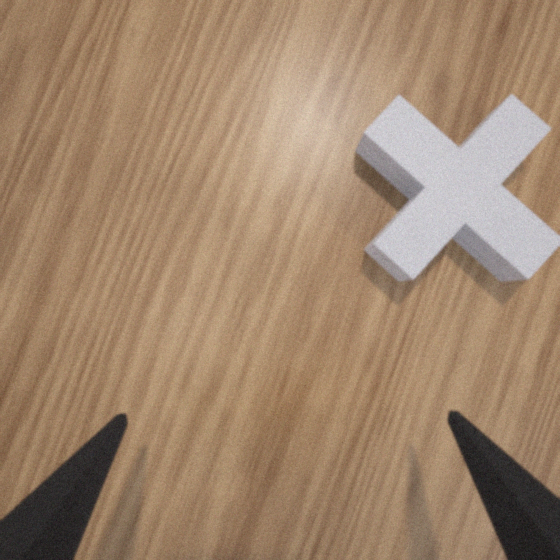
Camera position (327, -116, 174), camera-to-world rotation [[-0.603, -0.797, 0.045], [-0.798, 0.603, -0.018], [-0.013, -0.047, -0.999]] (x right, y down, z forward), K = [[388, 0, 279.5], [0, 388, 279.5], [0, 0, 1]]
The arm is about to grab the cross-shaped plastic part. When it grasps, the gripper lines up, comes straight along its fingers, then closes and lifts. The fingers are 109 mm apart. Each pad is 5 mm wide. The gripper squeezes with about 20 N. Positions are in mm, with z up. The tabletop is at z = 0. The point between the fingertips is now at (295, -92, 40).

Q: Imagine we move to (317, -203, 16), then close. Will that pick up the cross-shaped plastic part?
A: Yes
